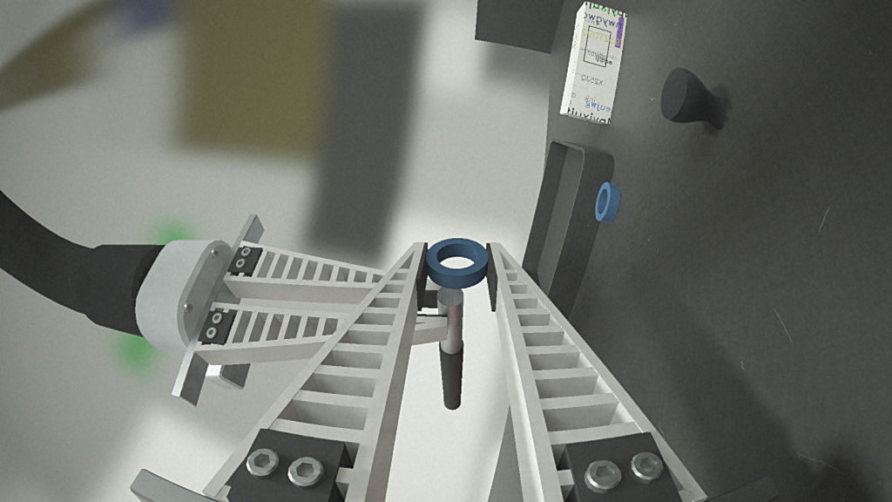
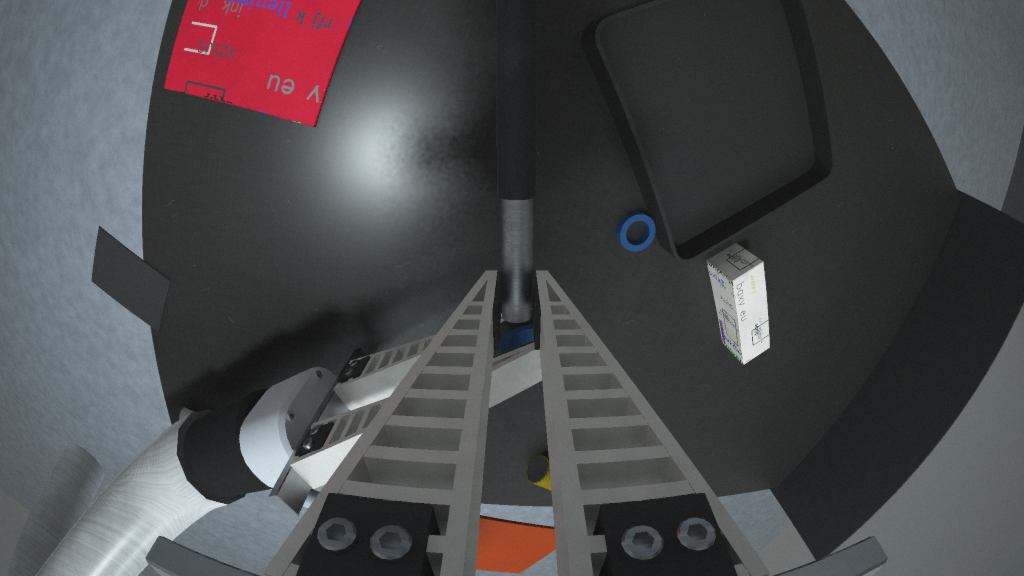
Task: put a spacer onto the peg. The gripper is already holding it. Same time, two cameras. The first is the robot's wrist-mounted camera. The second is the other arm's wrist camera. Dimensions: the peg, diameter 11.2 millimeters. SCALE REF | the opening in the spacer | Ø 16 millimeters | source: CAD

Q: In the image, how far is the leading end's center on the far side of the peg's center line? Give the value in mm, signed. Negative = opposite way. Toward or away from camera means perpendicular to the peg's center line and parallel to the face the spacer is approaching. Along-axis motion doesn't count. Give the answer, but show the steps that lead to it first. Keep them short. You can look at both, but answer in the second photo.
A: The second photo: leading end at (528, 338), peg at (516, 316)
The first photo: leading end at (457, 269), peg at (450, 295)
Let g be the gap along the axis, d the offset away from the second photo's camera, and s the offset to the right in the second photo
s ≈ 4.6 mm
In the second photo it looks 9.0 mm out along the axis: 0.89 g - 0.46 d + 0.01 s = 9.0
In the first photo it looks 2.9 mm across the axis (right is positive): 1.0 d + 0.02 s = 2.9
Solving: g = 11.5 mm, d = 2.8 mm
Answer: 2.8

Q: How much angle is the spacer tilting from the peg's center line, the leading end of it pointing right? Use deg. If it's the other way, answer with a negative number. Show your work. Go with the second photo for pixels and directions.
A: Leading end at (528, 338)
10 mm back along its center line: (533, 359)
If it were straight, that would be at (527, 359)
The difference has a component of 5.1 px right
At about 2.42 px/mm, that's 5.1 / 2.42 = 2.1 mm
Its back end leans asin(2.1 / 10) = 12° that way, so its leading end points left
Answer: -12

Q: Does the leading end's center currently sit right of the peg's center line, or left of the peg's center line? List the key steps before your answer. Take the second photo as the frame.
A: Leading end at (528, 338), peg at (516, 316)
Gap along the axis ≈ 11.6 mm
Pushed straight on, it lands at (528, 312)
Its miss has a component of 12.0 px right
Scale that way ≈ 2.6 px/mm
Offset = 12.0 / 2.6 = 4.6 mm
Answer: right

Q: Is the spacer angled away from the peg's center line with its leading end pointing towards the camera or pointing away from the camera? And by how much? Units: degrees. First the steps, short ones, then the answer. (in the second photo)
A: Leading end at (528, 338)
10 mm back along its center line: (533, 359)
If it were straight, that would be at (527, 359)
The difference has a component of 0.2 px towards the camera
At about 1.32 px/mm, that's 0.2 / 1.32 = 0.2 mm
Its back end leans asin(0.2 / 10) = 1° that way, so its leading end points away from the camera
Answer: away, 1°
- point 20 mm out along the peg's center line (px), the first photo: (449, 264)
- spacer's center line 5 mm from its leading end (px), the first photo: (457, 259)
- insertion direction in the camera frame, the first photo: [0.01, 0.67, 0.74]
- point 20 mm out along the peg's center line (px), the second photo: (516, 359)
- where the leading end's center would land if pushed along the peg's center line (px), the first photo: (457, 286)
